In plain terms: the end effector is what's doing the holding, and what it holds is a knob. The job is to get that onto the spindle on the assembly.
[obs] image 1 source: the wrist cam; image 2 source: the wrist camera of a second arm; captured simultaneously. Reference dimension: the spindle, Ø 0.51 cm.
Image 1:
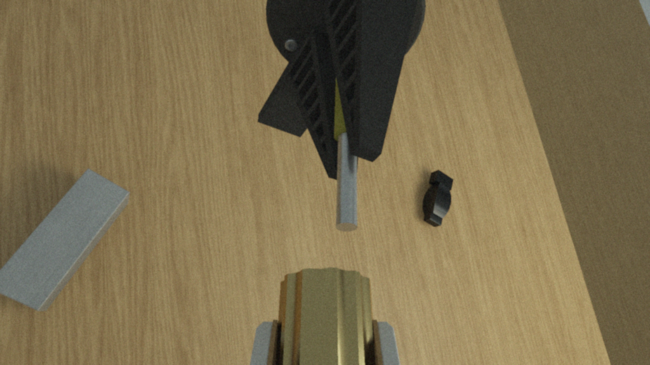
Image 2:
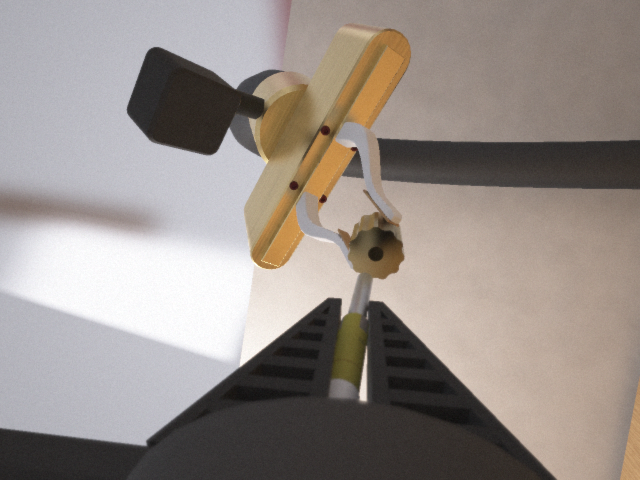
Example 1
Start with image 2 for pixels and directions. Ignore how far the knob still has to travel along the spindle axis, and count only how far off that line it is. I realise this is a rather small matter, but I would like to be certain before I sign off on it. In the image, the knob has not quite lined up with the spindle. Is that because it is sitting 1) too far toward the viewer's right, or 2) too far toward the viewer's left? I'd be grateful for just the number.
1
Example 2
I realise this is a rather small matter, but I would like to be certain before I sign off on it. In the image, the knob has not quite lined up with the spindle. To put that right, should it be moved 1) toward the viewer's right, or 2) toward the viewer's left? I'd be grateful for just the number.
2
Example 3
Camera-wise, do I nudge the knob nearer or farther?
farther
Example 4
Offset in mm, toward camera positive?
4 mm
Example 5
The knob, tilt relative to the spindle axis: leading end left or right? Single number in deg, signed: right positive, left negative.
2.5
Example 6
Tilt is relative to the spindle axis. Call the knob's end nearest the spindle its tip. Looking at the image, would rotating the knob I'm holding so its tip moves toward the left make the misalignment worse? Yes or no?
No
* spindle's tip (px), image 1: (346, 227)
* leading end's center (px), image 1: (325, 282)
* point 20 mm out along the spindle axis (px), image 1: (345, 314)
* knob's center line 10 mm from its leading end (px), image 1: (325, 330)
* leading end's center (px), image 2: (375, 254)
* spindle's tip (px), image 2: (364, 280)
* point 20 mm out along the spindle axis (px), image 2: (369, 256)
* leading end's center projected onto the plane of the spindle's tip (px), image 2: (372, 269)
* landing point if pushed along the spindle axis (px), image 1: (327, 226)
